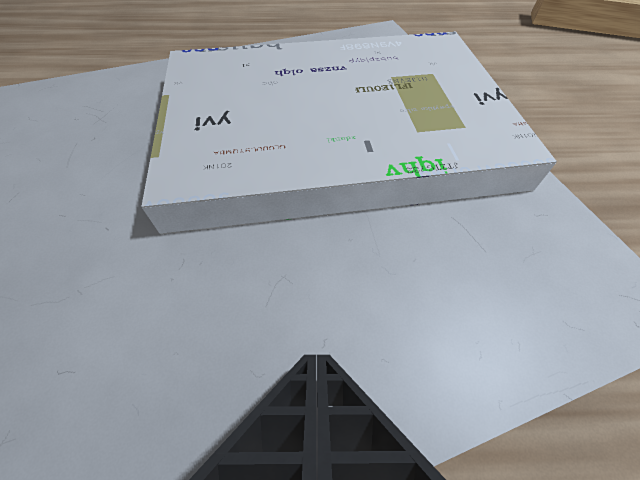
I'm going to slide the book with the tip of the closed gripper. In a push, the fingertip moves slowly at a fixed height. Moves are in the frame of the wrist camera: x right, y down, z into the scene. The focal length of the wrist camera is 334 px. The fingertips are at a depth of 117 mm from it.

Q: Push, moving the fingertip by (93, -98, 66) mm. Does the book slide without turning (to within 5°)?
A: No

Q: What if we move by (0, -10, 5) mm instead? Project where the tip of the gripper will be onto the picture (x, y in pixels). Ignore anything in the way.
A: (316, 329)
